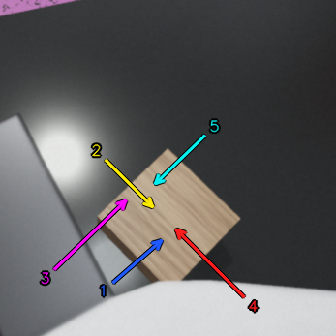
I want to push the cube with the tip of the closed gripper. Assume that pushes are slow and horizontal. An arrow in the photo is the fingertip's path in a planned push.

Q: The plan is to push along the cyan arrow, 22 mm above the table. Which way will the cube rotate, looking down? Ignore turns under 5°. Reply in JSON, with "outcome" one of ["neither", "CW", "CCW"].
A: {"outcome": "CCW"}
